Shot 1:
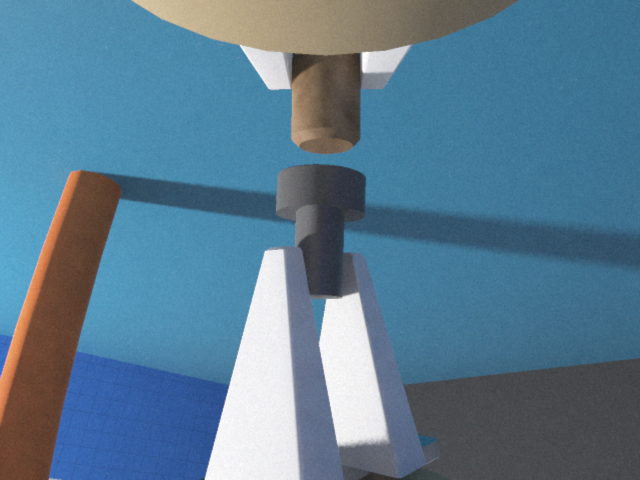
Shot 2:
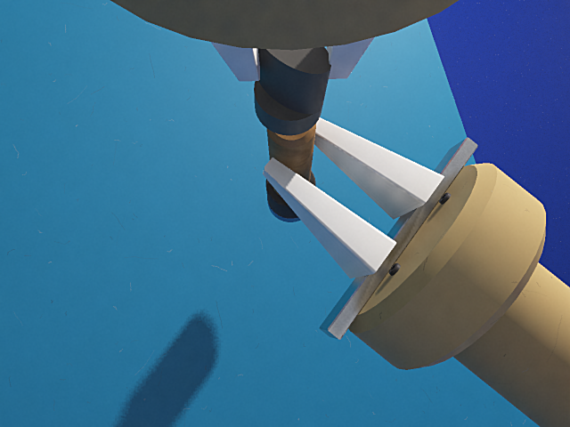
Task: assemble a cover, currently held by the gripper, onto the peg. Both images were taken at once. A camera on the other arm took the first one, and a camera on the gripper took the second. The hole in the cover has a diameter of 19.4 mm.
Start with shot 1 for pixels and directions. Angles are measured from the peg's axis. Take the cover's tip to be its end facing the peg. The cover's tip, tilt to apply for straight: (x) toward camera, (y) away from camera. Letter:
x
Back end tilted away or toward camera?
toward
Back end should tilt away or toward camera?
away
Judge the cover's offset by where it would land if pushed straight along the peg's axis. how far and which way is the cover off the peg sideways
1.1 mm left
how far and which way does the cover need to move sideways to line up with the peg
1.1 mm right
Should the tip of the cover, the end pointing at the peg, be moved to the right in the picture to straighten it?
No
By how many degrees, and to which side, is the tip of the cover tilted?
2° to the right
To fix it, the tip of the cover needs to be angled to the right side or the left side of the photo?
It needs to be angled to the left side.
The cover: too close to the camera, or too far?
Too far
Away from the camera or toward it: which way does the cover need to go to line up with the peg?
toward
